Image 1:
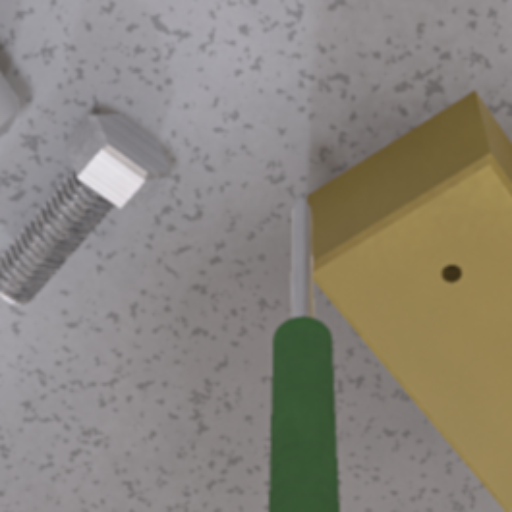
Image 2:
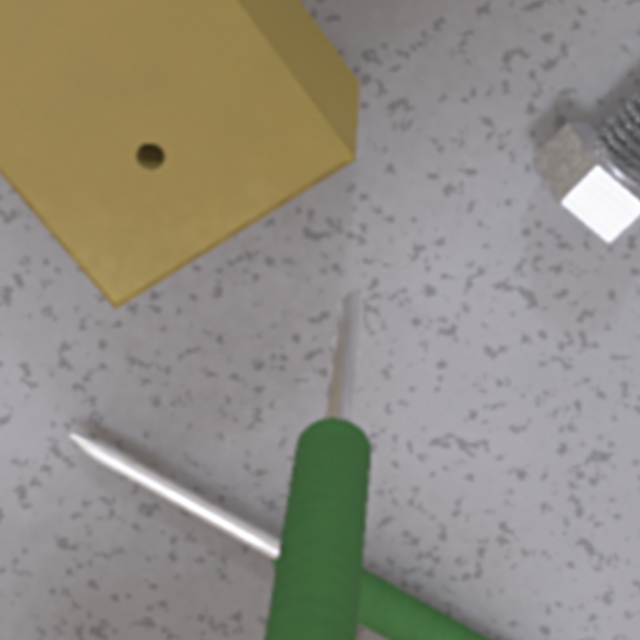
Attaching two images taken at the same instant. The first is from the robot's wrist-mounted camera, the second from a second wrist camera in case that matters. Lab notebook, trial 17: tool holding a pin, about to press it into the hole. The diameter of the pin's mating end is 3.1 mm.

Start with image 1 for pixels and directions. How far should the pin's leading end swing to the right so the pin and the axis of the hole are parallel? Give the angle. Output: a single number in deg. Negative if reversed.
2

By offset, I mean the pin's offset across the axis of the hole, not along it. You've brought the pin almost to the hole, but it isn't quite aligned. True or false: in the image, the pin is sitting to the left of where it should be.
True

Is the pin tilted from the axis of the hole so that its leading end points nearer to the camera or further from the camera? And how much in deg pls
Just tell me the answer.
3 degrees nearer

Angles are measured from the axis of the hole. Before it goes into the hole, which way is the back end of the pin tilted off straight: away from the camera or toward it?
The back end is tilted 3° away from the camera.

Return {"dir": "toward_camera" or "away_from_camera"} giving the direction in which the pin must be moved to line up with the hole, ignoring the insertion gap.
{"dir": "away_from_camera"}

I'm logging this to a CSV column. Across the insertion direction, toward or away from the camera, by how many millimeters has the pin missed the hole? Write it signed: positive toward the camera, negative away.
17.8

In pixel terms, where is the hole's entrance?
(451, 273)

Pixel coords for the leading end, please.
(301, 197)

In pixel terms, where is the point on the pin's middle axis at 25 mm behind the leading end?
(302, 283)

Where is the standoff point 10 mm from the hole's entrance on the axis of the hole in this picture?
(456, 304)

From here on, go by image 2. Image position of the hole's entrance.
(150, 156)

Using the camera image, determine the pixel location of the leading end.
(353, 291)

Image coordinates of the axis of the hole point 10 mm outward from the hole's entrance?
(139, 190)

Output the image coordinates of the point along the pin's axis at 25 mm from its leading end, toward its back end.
(341, 386)

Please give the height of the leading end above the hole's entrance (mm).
3.6

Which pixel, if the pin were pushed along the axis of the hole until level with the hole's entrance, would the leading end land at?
(354, 277)

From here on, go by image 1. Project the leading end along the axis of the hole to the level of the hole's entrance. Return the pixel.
(301, 187)

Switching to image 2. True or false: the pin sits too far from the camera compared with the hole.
True

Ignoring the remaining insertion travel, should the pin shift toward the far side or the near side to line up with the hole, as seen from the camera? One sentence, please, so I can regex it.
It should shift toward the near side.
